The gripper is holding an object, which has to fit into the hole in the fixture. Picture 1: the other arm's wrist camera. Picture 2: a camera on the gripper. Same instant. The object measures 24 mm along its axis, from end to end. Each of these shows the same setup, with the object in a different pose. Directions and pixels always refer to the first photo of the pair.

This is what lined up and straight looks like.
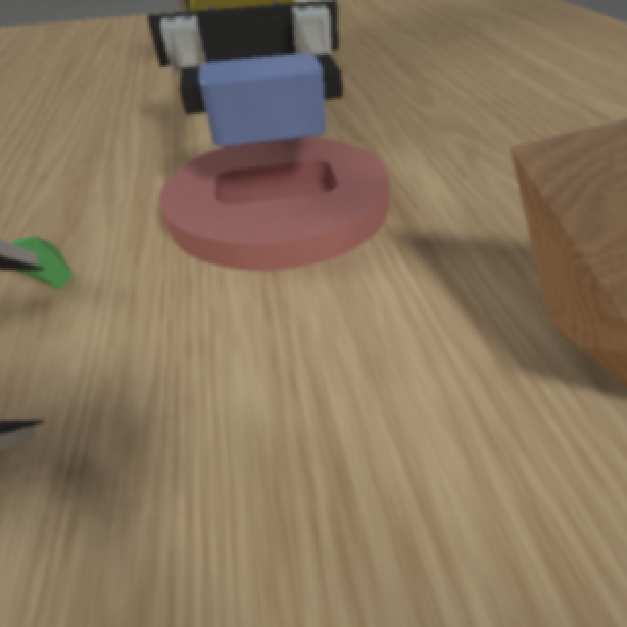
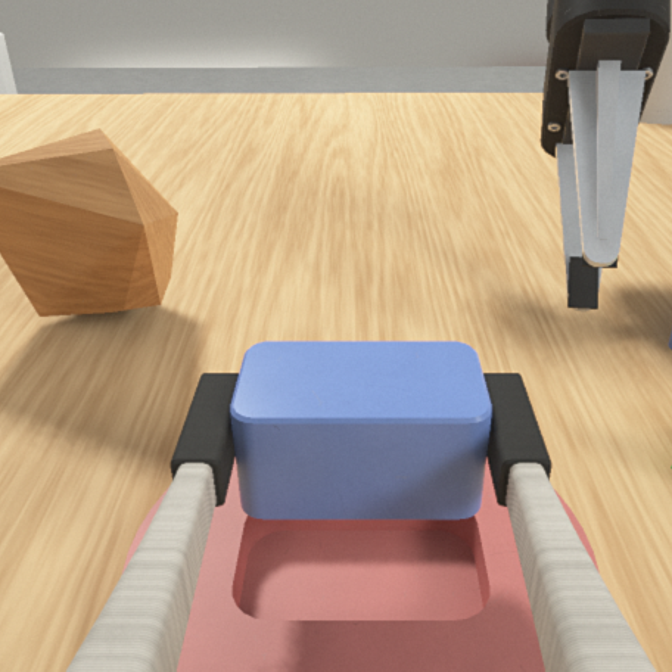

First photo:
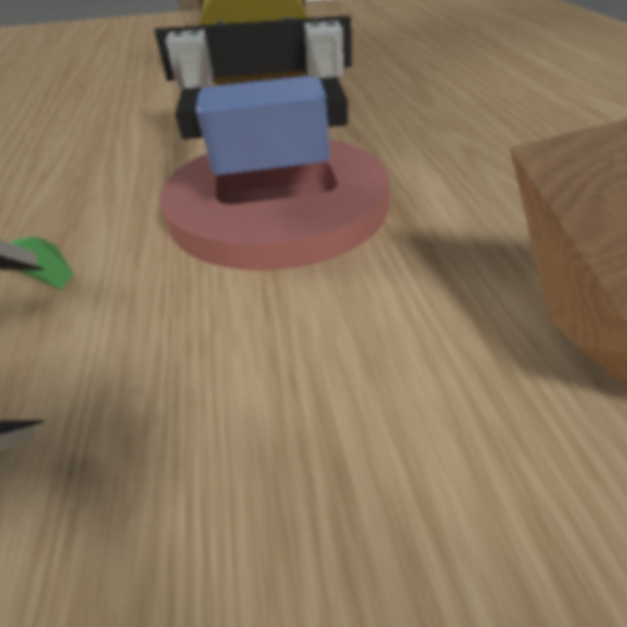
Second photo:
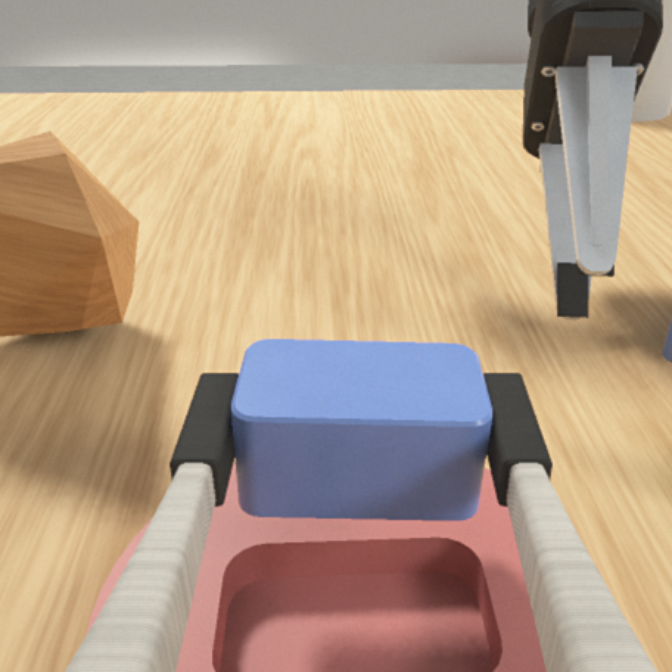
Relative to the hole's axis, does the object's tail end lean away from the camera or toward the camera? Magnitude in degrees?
0 degrees
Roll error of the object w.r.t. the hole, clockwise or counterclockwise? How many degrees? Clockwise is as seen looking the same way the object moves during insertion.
clockwise, 3 degrees
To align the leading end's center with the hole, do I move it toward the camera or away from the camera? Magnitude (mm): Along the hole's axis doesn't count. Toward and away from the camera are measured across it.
away, 17.5 mm
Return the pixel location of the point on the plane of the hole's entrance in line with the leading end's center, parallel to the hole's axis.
(276, 199)

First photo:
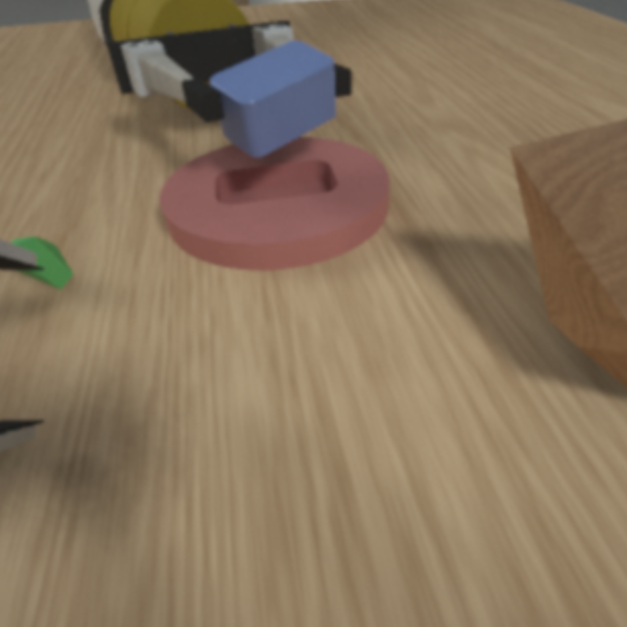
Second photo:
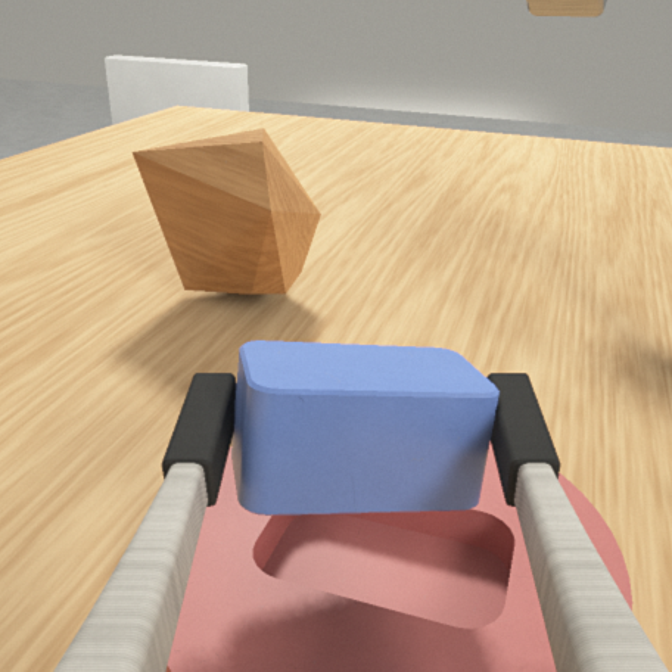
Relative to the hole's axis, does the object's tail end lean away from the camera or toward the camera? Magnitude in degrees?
toward, 12 degrees
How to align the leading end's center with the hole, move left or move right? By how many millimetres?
left, 5.5 mm
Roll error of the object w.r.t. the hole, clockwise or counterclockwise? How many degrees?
counterclockwise, 30 degrees
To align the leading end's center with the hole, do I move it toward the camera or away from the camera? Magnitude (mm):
toward, 8.0 mm
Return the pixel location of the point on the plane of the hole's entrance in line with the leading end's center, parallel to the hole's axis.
(286, 172)

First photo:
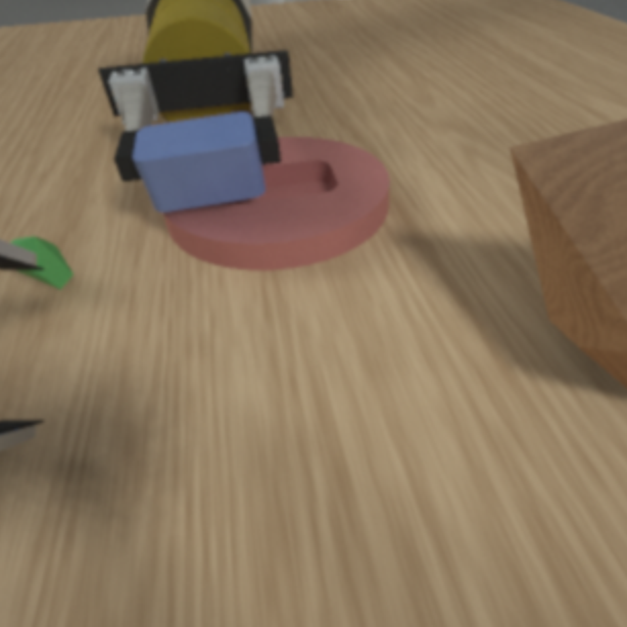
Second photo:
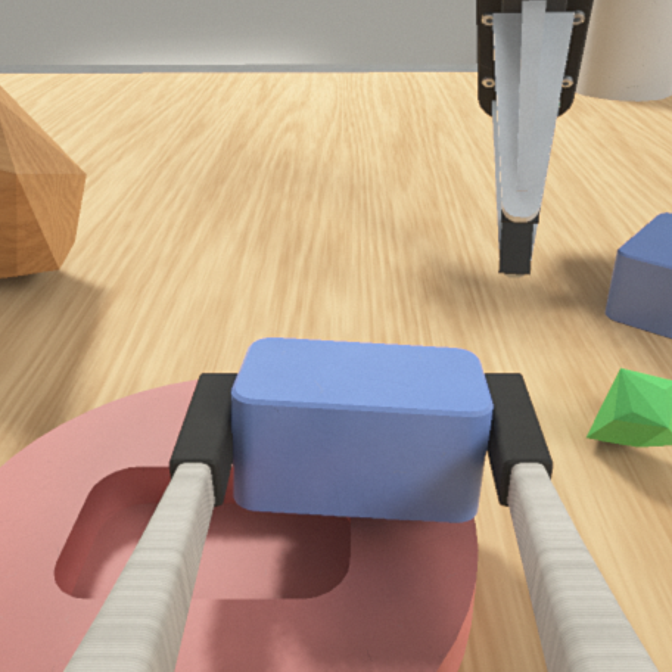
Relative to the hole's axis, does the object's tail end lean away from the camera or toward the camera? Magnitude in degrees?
toward, 6 degrees
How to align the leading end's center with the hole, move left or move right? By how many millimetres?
right, 28.9 mm
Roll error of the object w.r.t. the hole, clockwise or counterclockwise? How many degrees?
clockwise, 2 degrees
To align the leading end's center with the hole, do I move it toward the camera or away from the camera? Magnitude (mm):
away, 8.2 mm
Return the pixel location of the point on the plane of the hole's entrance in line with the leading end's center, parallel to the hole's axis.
(212, 198)

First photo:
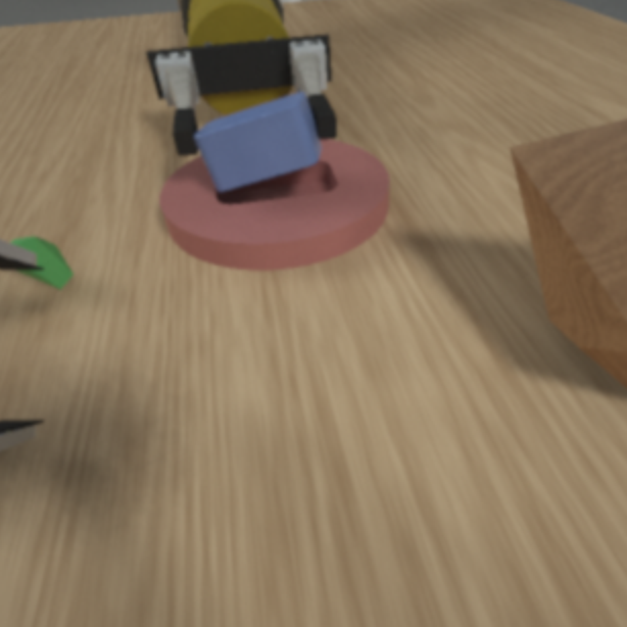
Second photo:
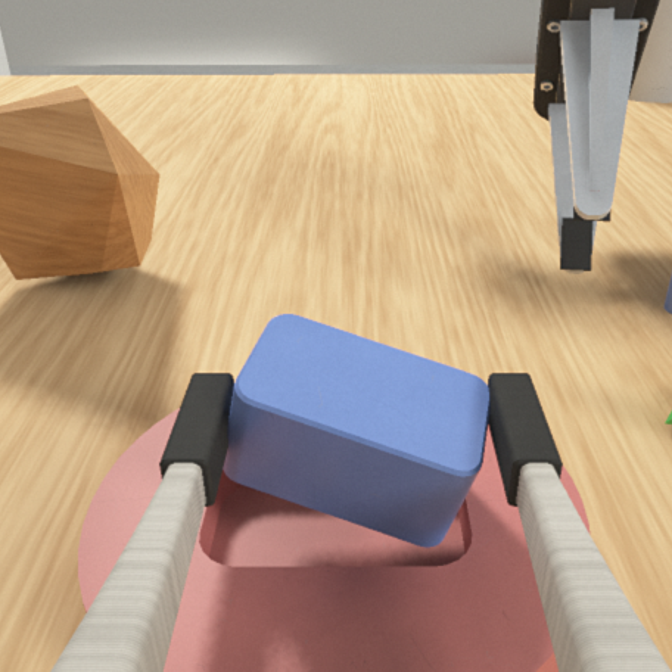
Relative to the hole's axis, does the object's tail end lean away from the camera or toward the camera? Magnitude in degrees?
away, 10 degrees
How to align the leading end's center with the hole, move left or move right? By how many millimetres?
right, 1.4 mm
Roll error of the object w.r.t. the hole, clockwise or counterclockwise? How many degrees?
clockwise, 13 degrees
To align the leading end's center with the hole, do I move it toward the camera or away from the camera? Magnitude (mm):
away, 3.5 mm
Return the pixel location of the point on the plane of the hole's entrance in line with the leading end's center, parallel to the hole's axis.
(272, 184)
